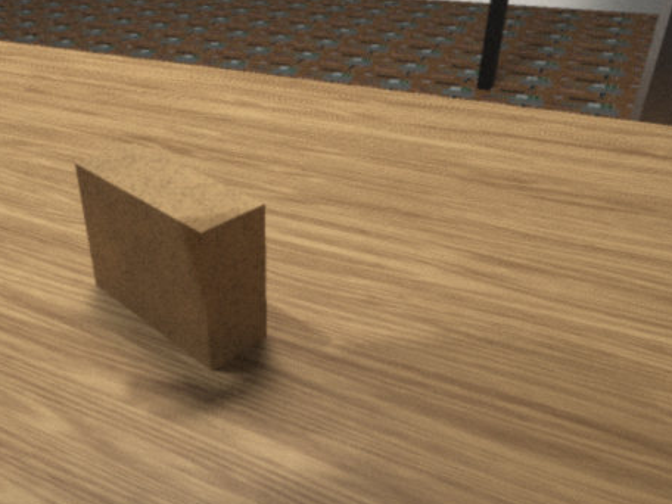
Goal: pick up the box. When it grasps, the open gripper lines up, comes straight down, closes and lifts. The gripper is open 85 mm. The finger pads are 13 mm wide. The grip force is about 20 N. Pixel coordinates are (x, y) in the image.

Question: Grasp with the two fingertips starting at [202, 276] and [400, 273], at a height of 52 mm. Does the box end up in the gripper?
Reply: No.
